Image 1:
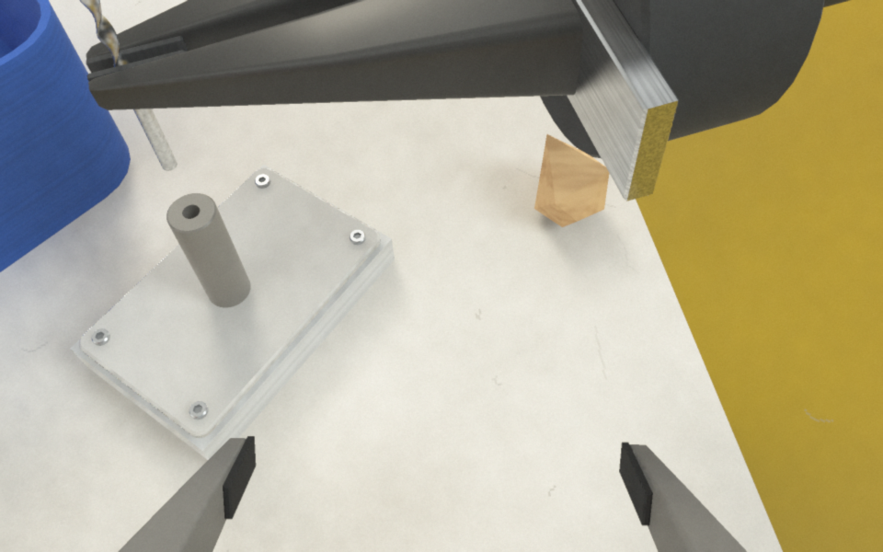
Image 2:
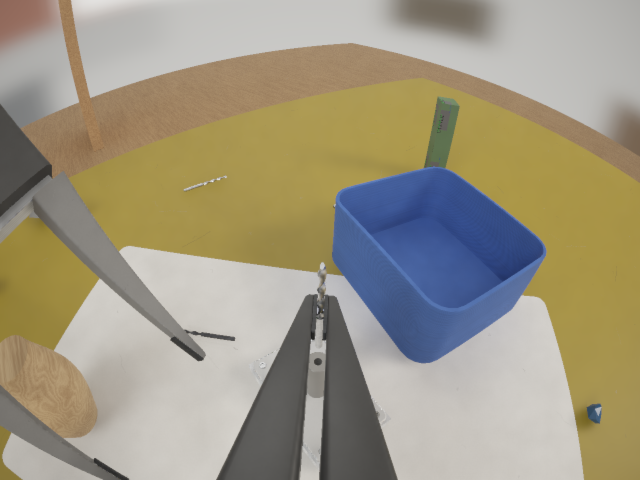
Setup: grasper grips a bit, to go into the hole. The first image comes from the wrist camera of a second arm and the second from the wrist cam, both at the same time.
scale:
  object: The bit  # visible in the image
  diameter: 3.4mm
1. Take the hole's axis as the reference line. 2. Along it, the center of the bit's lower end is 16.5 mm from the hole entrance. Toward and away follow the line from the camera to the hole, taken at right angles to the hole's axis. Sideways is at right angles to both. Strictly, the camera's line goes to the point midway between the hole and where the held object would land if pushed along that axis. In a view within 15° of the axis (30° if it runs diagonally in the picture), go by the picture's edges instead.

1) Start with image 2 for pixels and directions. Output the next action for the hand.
It's lined up and straight, so slide it straight in.
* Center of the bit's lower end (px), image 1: [170, 166]
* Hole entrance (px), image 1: [191, 211]
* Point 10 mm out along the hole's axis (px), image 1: [177, 185]
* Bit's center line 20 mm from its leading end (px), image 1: [138, 100]
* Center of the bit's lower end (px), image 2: [318, 345]
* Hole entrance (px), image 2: [318, 361]
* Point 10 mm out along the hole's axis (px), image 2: [318, 352]
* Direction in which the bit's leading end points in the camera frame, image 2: [-0.01, 0.73, 0.68]
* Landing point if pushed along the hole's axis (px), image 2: [317, 362]
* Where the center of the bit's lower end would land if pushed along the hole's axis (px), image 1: [192, 211]

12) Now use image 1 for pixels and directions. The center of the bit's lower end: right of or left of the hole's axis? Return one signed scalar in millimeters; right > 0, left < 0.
0.3
